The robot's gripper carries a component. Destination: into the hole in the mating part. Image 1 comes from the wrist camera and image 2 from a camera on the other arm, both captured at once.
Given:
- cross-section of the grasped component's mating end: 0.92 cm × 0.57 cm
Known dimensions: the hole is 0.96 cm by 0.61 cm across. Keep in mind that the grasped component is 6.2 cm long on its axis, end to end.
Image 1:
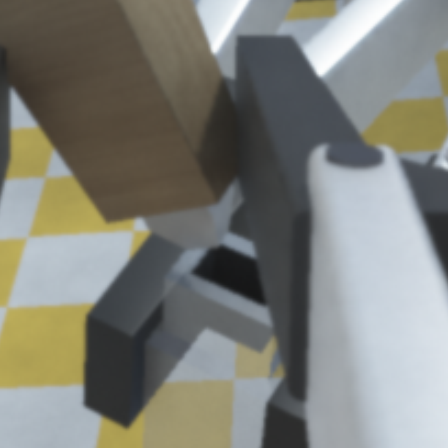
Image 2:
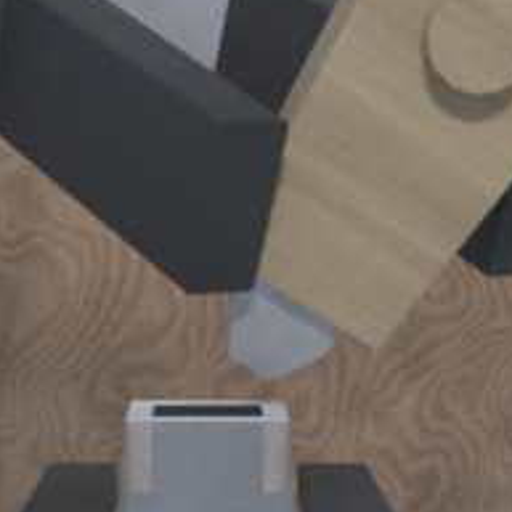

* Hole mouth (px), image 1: x=239, y=273
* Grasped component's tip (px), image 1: x=208, y=241
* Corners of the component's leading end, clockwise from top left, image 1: x=199, y=236, x=227, y=232, x=218, y=246, x=189, y=250
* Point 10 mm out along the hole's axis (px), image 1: x=243, y=206
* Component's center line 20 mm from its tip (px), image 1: x=127, y=92
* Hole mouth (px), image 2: x=207, y=410
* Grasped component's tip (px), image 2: x=248, y=365
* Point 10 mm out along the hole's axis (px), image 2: x=207, y=296
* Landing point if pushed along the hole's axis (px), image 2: x=248, y=408
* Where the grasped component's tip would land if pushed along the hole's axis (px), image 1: x=207, y=266
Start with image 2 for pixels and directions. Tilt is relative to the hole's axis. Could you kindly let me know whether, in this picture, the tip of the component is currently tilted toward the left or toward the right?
The tip is tilted toward the left.
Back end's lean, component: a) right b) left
a
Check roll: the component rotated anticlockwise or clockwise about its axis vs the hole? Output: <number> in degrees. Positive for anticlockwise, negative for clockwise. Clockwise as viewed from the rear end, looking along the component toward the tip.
5
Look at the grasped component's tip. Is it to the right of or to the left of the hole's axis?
Right
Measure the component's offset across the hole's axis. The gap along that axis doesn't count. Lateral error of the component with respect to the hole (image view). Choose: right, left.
Right
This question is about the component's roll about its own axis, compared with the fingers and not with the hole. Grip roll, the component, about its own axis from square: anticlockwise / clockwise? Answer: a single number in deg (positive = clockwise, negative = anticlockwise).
31
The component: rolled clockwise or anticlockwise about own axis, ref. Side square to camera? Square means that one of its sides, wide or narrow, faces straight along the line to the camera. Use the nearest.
Anticlockwise
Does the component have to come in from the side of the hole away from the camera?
Yes
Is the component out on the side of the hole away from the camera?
Yes
